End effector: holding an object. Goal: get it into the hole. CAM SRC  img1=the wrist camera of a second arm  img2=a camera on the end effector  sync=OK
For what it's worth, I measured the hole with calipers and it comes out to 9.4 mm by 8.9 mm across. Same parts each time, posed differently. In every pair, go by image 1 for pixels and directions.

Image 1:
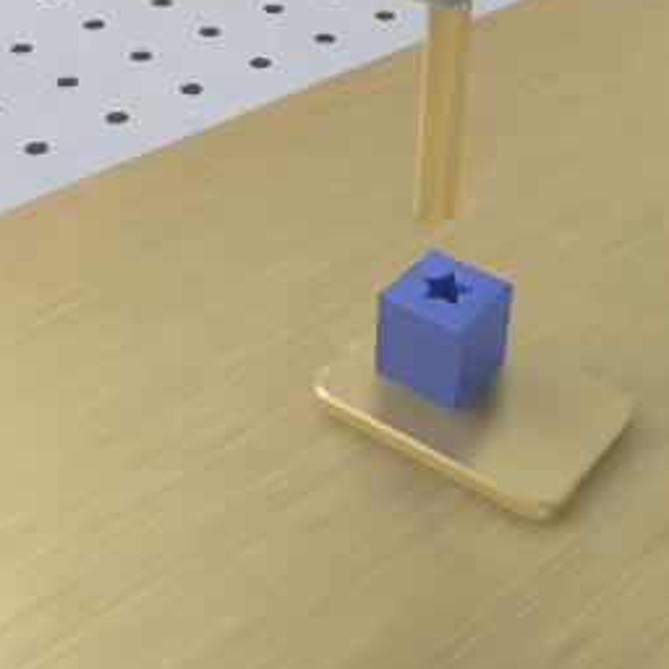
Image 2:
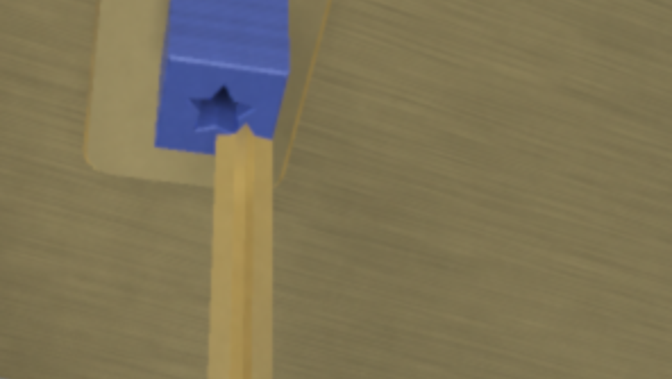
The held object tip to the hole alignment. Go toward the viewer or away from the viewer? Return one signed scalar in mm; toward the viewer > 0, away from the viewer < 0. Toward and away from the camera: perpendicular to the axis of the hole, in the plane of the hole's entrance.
5.1
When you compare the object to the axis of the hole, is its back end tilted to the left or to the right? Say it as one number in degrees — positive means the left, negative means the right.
0
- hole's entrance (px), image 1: [446, 287]
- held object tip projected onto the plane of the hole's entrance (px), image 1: [429, 269]
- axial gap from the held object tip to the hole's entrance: 11.6 mm

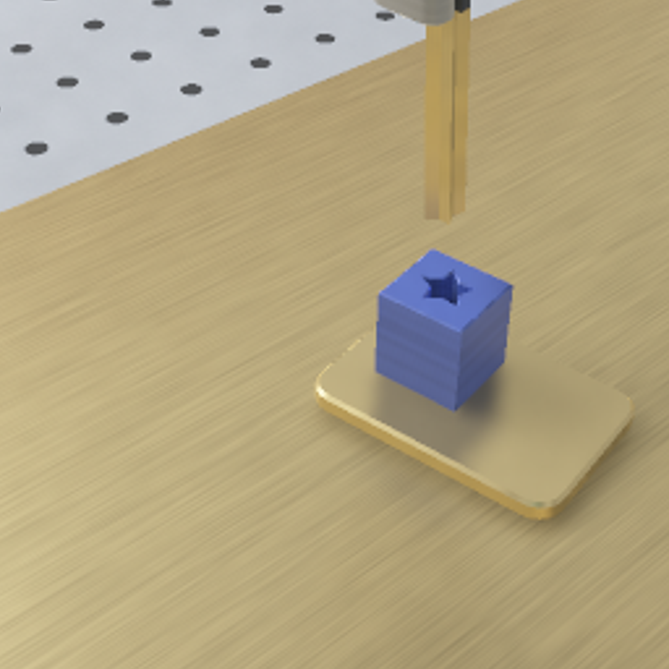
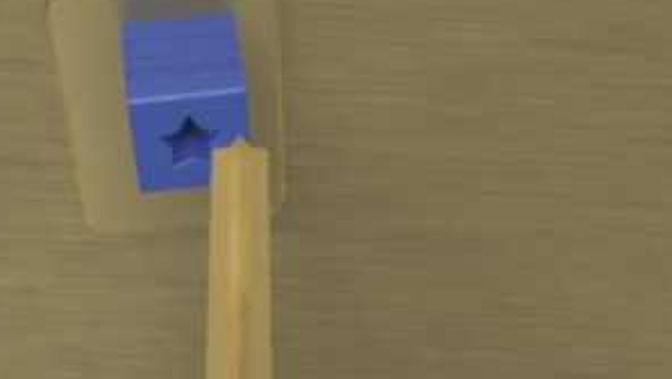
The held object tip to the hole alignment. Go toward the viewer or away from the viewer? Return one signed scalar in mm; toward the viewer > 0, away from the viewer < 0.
8.4
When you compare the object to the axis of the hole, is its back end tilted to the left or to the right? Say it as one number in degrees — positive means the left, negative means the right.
3
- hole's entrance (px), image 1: [446, 287]
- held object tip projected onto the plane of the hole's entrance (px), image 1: [439, 258]
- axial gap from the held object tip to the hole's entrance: 10.5 mm

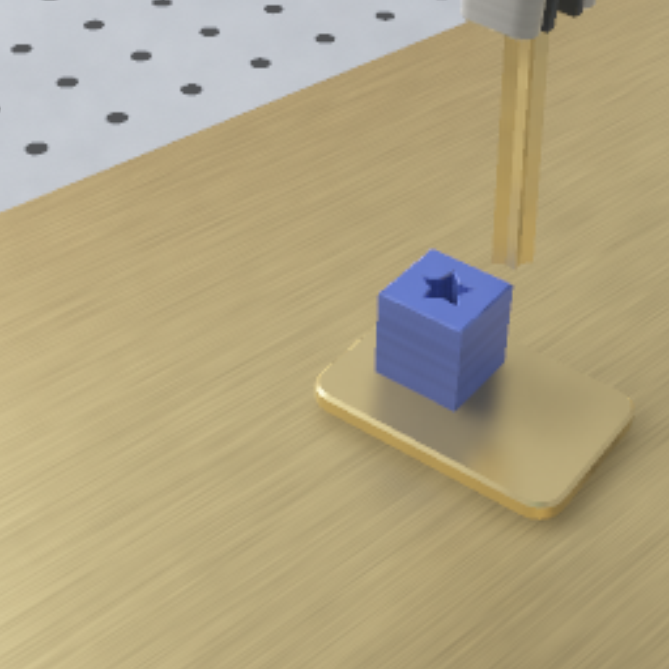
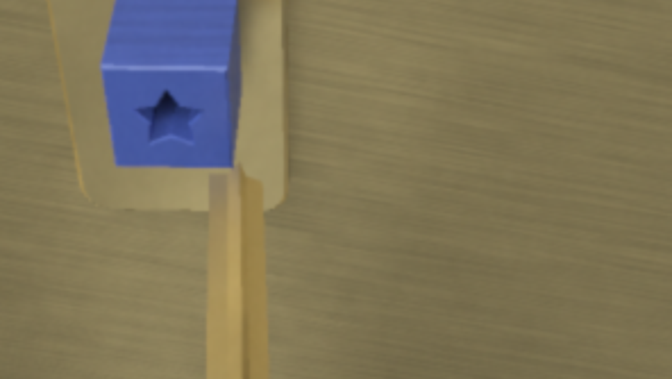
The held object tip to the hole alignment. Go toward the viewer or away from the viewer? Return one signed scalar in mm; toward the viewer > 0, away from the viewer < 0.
4.3
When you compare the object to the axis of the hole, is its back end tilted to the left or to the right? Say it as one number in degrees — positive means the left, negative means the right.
2
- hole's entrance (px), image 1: [446, 287]
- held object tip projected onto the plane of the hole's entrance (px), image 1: [508, 279]
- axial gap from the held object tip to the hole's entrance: 4.4 mm

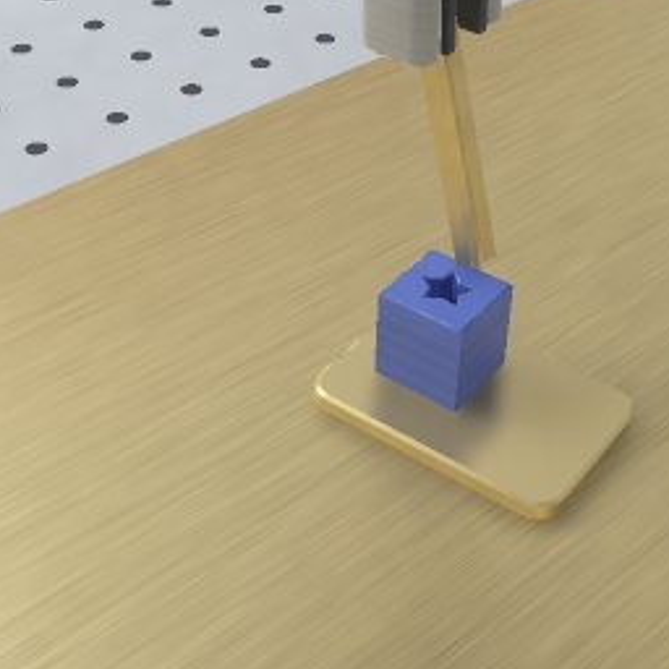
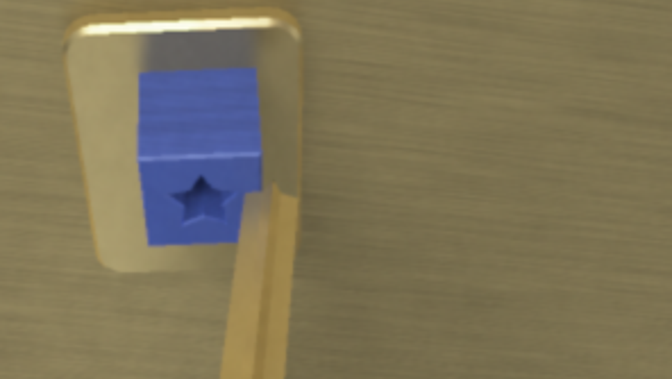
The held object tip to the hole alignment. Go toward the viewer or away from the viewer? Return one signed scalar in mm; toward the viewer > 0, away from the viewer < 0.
8.4
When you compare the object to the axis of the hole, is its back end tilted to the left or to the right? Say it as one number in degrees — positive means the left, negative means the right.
12
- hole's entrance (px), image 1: [446, 287]
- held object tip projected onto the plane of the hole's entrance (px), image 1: [474, 261]
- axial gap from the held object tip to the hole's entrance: 0.8 mm
